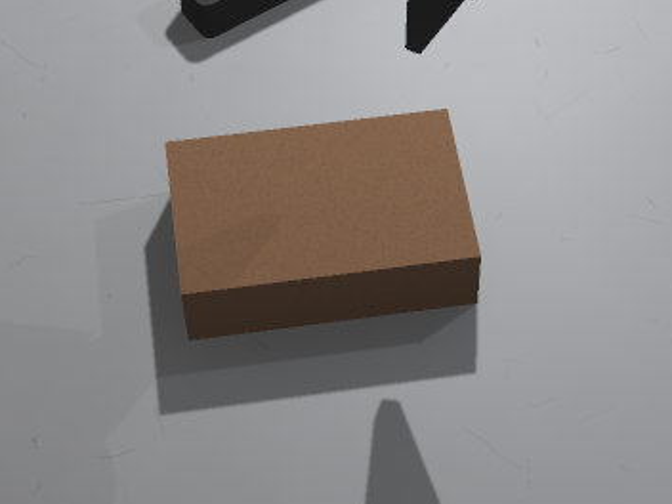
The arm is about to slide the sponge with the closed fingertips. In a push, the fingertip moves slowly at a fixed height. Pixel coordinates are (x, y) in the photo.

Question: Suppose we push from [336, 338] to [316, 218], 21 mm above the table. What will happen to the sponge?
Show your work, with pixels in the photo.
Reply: In the photo, it goes mostly up.
The center of mass is at [320, 222]. Projected to the push's height, it's at [320, 212].
The push's line passes through the center of mass.
Pushing up, through the center of mass, slides it with almost no turn.
Answer: It slides along with almost no turn.
